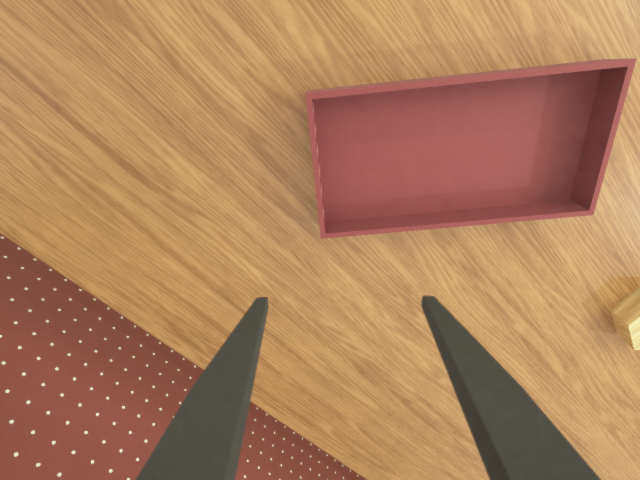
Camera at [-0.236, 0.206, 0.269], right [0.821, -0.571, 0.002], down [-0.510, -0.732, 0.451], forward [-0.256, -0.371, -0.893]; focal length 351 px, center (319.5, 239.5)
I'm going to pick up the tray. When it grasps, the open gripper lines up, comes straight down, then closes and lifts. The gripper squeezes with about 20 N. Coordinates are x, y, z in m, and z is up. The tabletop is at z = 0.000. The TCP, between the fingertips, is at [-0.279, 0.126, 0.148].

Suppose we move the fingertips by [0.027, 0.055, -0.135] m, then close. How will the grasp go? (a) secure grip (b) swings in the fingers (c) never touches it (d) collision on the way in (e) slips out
a

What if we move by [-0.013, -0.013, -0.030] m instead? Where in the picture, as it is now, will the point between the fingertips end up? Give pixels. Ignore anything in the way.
[333, 293]

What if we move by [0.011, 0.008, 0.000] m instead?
[356, 275]

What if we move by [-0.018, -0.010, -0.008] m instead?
[323, 322]

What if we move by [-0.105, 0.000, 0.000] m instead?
[167, 399]

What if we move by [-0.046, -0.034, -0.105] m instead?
[309, 274]

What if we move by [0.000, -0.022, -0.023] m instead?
[366, 303]

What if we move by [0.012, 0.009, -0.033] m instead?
[352, 236]

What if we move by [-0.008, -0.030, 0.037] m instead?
[377, 426]
